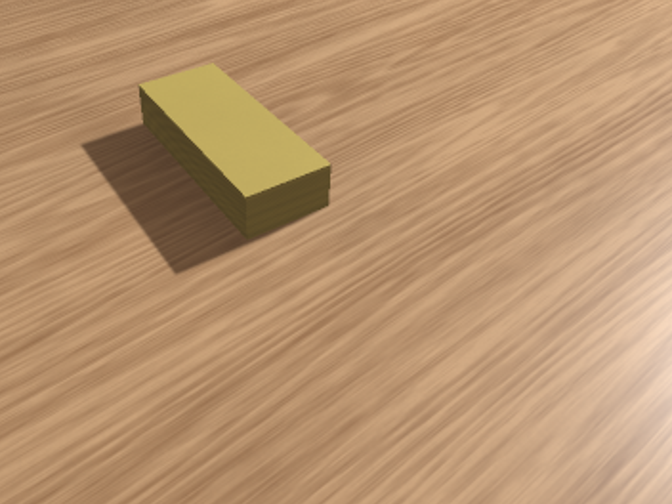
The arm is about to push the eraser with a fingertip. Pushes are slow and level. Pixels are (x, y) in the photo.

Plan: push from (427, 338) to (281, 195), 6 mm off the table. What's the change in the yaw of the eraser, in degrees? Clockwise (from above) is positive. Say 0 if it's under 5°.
0
